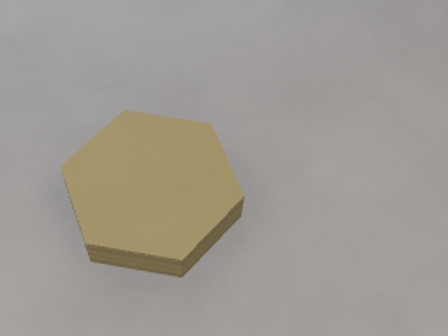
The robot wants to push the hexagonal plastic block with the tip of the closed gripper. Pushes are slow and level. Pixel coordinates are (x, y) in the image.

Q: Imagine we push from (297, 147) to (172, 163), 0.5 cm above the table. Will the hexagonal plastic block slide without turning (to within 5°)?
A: No
